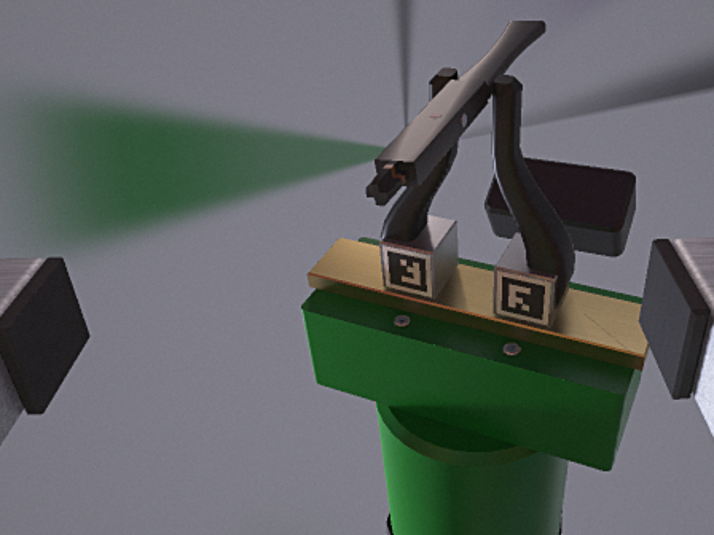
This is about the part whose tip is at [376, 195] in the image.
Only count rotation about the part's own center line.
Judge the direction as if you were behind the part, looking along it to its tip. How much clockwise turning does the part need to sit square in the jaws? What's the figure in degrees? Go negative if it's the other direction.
-6.1
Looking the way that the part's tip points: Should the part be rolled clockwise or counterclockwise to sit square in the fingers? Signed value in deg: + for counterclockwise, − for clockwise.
6.1
